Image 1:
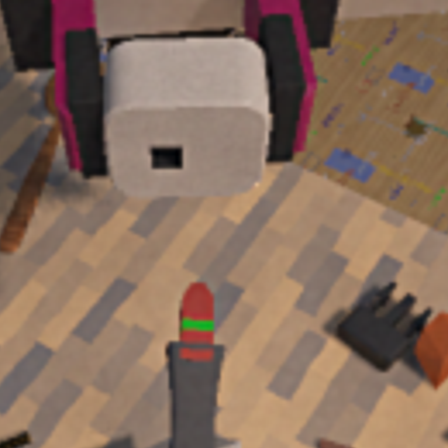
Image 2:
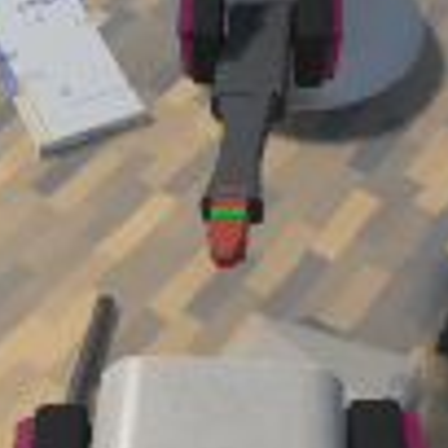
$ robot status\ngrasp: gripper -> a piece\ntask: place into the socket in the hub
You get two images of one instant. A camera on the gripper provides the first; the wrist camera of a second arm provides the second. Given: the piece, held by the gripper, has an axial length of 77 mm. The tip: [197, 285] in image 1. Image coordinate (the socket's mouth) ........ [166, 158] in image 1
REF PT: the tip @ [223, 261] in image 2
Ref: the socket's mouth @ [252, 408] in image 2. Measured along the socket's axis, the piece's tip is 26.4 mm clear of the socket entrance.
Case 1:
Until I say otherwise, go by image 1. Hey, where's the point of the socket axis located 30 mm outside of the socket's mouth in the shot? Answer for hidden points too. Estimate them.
[168, 291]
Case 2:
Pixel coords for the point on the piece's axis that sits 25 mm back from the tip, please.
[192, 420]
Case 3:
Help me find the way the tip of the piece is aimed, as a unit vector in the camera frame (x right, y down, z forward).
[0.04, -0.97, 0.25]
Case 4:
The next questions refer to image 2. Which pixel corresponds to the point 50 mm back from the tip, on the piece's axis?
[252, 83]
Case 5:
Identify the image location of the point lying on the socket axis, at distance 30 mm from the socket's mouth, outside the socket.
[258, 229]
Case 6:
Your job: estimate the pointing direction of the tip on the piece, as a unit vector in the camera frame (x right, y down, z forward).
[-0.11, 0.64, -0.76]
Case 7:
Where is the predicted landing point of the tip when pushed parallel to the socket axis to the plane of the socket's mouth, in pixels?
[213, 419]
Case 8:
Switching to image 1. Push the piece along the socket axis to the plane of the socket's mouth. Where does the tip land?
[193, 170]
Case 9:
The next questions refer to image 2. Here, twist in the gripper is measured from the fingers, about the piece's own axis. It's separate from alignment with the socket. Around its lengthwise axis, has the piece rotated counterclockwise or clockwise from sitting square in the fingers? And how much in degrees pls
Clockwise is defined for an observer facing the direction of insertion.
Can't tell exactly from this view: somewhere between 15° clockwise and 23° counterclockwise. I'd look again from closer, or from another side.
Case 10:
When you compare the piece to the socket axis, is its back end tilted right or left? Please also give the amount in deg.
Right, 3°
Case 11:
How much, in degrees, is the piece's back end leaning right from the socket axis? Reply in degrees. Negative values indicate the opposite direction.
3
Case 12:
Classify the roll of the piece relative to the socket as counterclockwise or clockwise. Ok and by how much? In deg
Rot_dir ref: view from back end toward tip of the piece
Hard to tell from this view: somewhere between 32° clockwise and 6° counterclockwise. A closer look or another angle would help.
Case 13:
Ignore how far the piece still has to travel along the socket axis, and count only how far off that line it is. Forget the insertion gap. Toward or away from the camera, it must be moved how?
Toward the camera
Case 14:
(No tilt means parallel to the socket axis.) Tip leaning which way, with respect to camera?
Toward the camera.
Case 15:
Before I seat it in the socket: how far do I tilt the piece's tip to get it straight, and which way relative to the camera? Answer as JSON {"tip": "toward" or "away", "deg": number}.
{"tip": "away", "deg": 9}
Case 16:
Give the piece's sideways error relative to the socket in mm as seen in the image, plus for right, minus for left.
-5.0 mm
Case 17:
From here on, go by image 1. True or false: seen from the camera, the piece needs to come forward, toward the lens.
True
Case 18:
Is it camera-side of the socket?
No.
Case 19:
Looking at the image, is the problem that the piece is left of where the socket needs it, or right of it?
It's right of it.
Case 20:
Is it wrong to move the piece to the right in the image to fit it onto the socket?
Yes
